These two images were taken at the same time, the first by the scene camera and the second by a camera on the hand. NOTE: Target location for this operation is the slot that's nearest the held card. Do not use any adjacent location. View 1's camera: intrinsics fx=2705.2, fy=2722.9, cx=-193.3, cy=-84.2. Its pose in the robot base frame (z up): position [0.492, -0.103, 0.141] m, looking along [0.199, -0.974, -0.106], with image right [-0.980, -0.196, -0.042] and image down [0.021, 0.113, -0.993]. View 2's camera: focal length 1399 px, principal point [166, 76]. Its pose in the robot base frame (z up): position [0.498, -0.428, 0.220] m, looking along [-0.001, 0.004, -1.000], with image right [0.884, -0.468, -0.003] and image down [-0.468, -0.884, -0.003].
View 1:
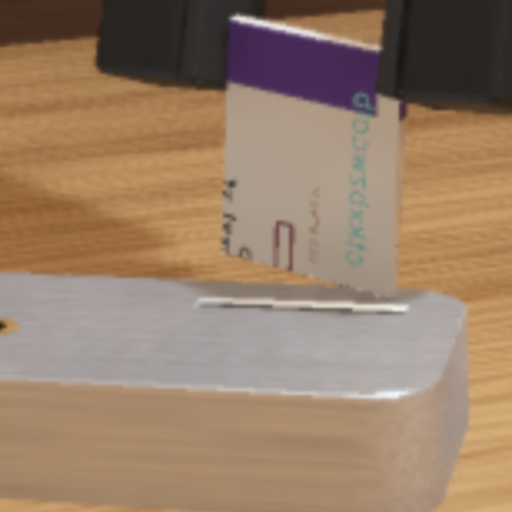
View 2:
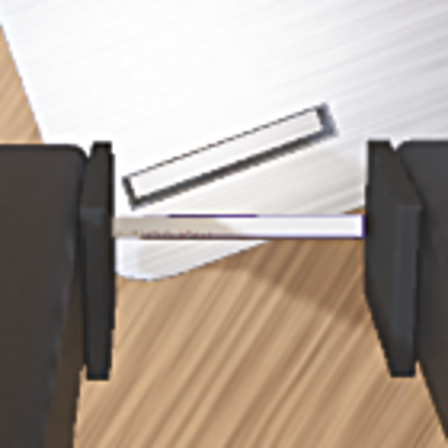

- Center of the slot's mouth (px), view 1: [300, 305]
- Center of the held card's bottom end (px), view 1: [307, 273]
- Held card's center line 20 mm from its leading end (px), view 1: [313, 126]
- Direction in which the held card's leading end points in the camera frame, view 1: [0.01, 0.96, 0.28]
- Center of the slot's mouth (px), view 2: [229, 156]
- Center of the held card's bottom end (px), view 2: [260, 231]
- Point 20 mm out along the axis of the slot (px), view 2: [237, 167]
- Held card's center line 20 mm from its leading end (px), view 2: [246, 228]
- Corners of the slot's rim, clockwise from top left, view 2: [124, 180], [324, 106], [334, 133], [134, 206]
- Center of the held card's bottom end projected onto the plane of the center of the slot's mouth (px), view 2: [259, 229]
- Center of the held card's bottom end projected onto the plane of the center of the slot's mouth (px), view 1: [307, 287]
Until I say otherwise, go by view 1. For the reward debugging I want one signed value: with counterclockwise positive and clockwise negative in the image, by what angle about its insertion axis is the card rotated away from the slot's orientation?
-20°
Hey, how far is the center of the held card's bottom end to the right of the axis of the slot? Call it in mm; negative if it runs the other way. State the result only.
1
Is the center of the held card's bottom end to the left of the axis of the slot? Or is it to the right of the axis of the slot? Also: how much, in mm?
1 mm right
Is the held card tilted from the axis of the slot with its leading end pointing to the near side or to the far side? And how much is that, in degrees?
10° to the far side
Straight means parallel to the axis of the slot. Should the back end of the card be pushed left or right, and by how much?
Left, 3°
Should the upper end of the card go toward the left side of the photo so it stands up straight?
Yes
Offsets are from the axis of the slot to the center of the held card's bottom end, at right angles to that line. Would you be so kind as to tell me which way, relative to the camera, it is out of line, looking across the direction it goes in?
Away from the camera
